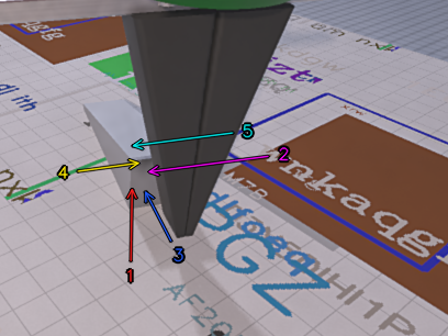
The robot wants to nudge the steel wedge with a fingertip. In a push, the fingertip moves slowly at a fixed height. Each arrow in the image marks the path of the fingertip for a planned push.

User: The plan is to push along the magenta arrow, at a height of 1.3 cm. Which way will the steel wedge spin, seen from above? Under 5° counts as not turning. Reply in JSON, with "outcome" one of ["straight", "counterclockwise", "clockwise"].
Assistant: {"outcome": "clockwise"}
